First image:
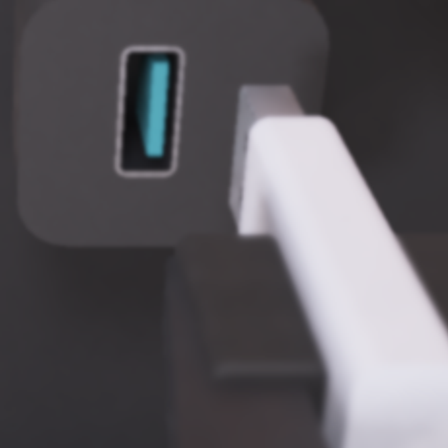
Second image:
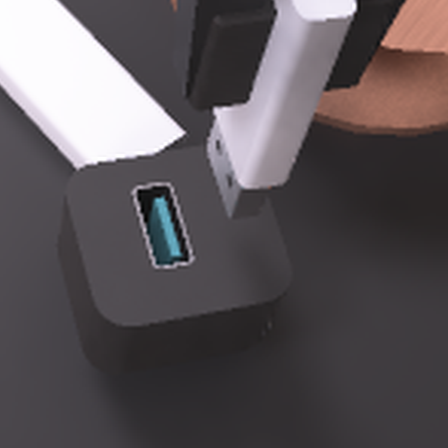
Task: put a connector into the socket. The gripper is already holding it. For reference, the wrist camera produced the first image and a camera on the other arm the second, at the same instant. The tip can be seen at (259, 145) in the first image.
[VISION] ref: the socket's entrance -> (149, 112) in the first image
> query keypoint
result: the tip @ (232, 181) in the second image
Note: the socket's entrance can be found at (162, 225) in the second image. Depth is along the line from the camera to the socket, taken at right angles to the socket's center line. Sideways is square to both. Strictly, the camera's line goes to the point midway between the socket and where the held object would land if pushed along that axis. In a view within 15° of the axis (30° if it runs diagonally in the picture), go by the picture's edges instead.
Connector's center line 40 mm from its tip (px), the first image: (358, 382)
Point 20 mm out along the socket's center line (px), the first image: (174, 202)
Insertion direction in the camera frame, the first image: [0.00, -0.48, 0.88]
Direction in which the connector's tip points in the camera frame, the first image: [0.00, -0.48, 0.88]
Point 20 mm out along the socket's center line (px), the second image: (182, 154)
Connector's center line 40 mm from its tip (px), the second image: (289, 15)
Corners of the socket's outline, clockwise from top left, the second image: (134, 189), (168, 183), (191, 261), (156, 267)
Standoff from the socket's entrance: 0.009 m
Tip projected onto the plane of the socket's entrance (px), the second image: (221, 211)
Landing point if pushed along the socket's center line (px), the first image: (243, 108)
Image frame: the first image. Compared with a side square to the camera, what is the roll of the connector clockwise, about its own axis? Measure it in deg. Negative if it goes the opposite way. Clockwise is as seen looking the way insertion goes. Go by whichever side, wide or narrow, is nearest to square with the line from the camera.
25.7
